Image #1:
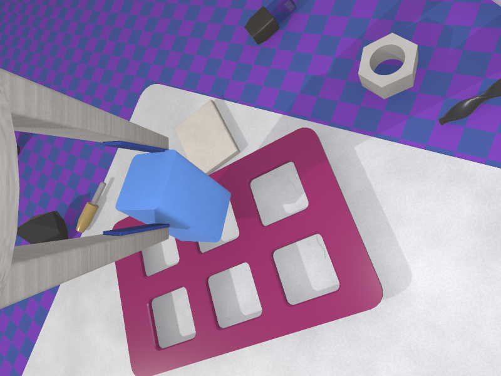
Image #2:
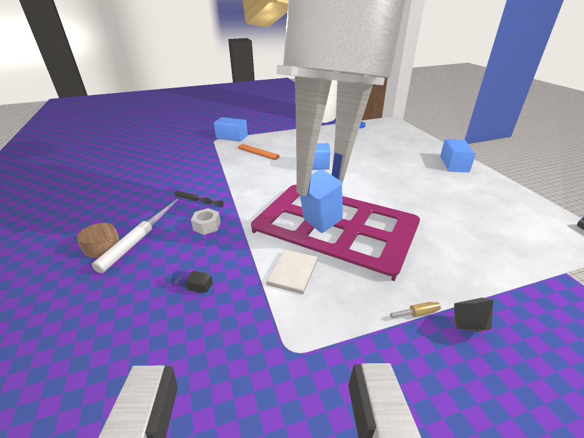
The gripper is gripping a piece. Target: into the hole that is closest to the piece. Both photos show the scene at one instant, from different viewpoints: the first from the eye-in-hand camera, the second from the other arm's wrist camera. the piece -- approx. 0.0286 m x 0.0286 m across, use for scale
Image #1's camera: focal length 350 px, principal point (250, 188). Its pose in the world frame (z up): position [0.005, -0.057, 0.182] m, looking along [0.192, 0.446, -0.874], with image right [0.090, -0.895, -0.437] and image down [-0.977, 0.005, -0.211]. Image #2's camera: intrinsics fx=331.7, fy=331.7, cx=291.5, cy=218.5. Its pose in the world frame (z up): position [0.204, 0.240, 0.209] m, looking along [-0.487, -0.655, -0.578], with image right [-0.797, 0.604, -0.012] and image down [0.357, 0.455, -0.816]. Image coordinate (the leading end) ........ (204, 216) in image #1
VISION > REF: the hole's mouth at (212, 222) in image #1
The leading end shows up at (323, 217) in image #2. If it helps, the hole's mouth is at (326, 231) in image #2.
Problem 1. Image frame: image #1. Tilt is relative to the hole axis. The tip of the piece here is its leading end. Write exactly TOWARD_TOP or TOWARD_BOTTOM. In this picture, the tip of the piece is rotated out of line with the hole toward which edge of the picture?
TOWARD_BOTTOM

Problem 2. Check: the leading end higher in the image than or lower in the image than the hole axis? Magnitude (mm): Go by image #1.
2.3 mm higher

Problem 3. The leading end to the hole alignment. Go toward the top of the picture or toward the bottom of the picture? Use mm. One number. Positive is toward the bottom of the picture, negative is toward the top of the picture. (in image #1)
2.3

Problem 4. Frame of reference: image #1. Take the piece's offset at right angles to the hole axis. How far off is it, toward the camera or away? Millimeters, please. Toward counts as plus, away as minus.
+3.8 mm

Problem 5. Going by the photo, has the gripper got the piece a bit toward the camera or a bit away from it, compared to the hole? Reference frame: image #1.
A bit toward the camera, 3.8 mm.

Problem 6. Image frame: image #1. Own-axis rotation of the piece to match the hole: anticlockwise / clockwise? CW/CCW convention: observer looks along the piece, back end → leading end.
anticlockwise

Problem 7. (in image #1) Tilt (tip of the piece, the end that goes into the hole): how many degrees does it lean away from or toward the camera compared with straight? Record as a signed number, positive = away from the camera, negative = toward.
-8°
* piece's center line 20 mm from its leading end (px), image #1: (180, 201)
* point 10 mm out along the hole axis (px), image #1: (202, 219)
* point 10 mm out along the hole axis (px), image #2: (326, 222)
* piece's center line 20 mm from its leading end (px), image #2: (321, 203)
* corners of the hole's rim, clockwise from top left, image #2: (319, 219), (345, 227), (334, 243), (306, 234)
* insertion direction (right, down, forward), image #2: [0.01, 0.82, 0.58]
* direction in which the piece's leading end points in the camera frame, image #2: [0.13, 0.66, 0.74]
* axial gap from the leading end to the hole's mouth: 14.5 mm
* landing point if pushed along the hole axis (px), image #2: (322, 229)
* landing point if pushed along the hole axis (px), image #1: (218, 219)
